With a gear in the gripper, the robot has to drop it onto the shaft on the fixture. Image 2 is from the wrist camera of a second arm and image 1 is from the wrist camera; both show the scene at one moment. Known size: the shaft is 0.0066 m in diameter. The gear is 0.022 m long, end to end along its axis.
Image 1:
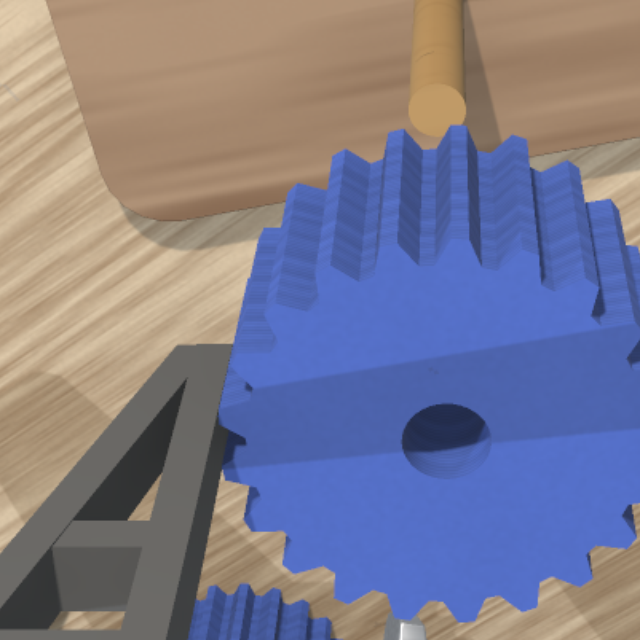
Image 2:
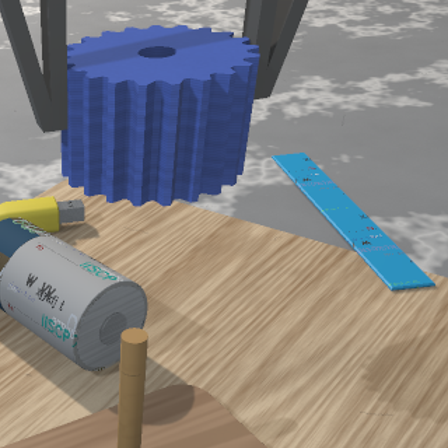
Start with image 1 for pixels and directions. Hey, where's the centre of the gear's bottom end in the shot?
(446, 307)
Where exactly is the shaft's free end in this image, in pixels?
(437, 110)
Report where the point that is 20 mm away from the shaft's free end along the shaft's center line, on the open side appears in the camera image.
(436, 185)
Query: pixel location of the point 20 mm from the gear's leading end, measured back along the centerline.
(446, 429)
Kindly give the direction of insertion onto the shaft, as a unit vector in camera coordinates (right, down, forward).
[0.00, -0.42, 0.91]
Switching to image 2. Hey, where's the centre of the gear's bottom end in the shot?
(150, 166)
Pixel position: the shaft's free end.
(134, 335)
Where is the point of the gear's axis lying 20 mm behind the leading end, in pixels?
(156, 62)
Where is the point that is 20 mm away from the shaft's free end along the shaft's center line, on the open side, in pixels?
(138, 263)
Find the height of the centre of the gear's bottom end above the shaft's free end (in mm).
43.4 mm
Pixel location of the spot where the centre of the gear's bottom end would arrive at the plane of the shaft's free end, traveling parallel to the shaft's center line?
(140, 337)
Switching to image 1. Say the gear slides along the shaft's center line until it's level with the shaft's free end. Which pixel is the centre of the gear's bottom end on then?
(446, 121)
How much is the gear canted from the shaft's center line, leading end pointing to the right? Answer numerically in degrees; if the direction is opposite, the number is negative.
0
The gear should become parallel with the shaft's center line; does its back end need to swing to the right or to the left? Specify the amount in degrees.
0°
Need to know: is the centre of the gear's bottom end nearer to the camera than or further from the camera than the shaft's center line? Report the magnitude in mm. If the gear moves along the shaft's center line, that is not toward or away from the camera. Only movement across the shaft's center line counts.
further, 1.4 mm
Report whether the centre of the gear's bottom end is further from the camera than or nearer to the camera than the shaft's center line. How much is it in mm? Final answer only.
further, 1.4 mm
